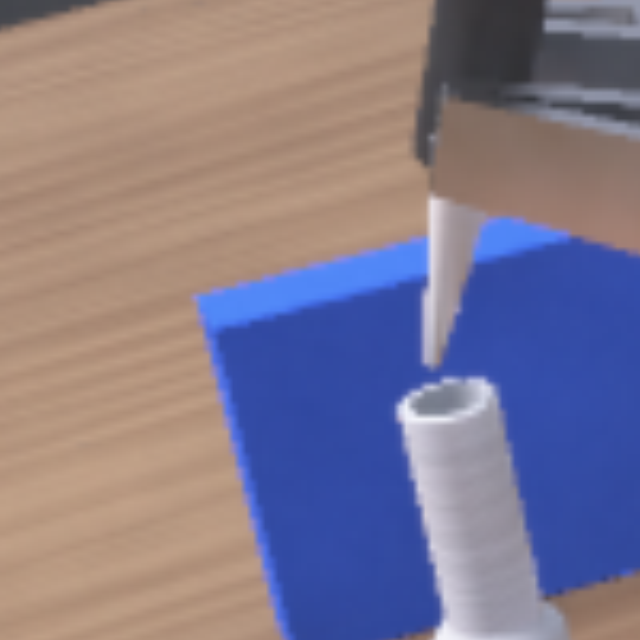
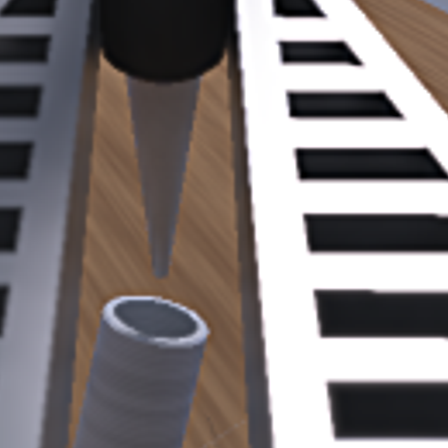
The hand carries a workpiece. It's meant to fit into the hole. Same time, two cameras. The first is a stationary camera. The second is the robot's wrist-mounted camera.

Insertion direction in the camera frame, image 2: [-0.21, 0.96, 0.16]
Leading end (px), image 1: [432, 364]
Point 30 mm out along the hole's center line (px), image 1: [402, 194]
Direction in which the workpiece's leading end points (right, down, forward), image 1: [-0.22, 0.78, 0.59]
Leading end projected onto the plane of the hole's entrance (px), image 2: [151, 314]
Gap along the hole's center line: 5.6 mm
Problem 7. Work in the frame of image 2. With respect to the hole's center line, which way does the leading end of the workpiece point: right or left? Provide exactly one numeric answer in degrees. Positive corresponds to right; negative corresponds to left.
9
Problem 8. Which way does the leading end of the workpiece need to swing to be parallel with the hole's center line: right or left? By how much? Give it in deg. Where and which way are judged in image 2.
9 deg left
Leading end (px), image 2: [160, 273]
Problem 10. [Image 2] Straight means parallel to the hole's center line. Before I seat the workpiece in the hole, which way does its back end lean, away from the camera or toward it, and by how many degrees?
Toward the camera, by 20 degrees.
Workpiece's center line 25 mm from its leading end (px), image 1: [457, 207]
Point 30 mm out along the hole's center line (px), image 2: [206, 89]
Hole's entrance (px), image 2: [156, 318]
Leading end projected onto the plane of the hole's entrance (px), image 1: [441, 402]
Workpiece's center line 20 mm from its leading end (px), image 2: [162, 141]
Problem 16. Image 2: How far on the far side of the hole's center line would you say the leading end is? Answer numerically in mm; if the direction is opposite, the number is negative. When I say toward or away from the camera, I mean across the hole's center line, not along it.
0.8
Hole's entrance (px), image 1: [447, 399]
